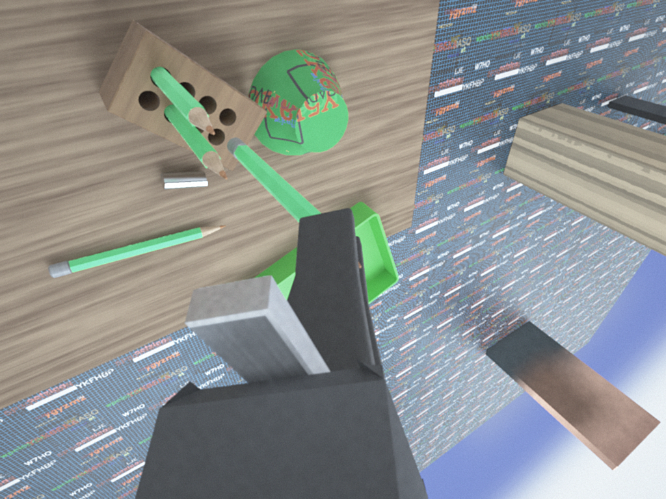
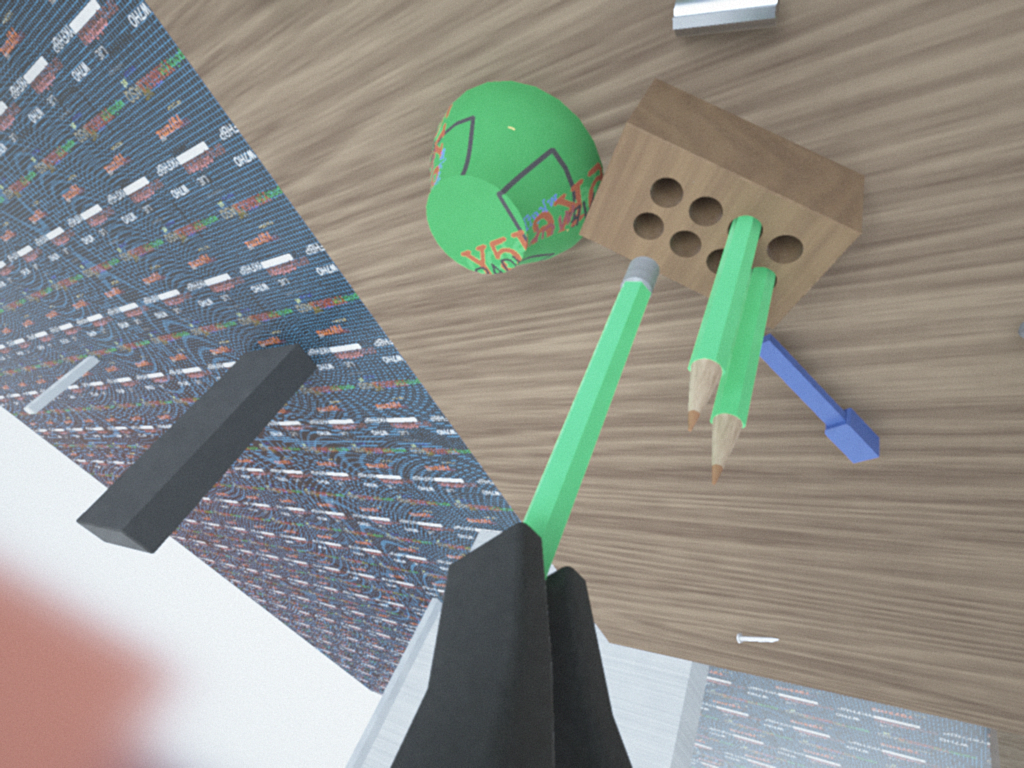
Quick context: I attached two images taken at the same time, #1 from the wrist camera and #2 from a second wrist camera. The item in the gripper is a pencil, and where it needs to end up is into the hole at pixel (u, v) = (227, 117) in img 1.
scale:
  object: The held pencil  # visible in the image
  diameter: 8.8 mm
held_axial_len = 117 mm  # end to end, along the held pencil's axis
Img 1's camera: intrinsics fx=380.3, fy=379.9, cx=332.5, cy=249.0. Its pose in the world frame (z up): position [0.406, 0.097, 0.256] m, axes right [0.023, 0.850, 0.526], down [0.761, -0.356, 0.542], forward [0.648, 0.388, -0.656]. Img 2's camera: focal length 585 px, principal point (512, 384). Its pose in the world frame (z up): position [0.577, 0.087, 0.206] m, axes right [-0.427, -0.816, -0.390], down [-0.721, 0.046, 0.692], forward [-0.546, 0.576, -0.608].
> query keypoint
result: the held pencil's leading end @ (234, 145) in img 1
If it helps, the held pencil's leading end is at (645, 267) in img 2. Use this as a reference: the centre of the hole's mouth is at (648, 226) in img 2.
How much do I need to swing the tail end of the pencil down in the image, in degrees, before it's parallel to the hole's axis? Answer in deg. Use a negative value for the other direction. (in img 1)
2
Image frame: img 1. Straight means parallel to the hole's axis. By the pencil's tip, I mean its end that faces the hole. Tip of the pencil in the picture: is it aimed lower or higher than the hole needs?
lower
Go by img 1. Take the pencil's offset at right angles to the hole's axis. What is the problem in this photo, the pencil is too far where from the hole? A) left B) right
A
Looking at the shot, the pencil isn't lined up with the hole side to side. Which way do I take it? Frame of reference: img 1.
Right
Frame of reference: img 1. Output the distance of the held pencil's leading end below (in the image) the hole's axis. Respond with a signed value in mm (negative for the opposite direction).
3.6
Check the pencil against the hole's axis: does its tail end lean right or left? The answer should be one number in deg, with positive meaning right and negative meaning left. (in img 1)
0
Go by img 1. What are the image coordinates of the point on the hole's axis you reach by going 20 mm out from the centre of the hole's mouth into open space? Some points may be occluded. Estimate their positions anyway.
(240, 128)
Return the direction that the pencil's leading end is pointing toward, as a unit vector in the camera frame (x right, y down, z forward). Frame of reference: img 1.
[-0.52, -0.52, 0.68]
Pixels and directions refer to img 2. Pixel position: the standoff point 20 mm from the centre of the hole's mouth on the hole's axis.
(632, 260)
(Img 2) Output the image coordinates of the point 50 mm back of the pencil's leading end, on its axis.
(595, 393)
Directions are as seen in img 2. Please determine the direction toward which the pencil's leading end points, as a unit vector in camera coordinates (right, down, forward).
[0.37, -0.71, 0.59]
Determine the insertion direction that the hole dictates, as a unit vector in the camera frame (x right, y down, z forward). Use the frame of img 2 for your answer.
[0.39, -0.69, 0.61]
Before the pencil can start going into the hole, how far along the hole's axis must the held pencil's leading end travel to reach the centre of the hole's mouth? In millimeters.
30.8 mm
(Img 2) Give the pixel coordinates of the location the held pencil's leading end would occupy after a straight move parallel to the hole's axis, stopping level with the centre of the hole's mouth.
(669, 212)
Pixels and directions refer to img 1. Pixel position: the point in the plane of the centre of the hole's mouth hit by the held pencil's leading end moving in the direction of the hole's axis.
(215, 126)
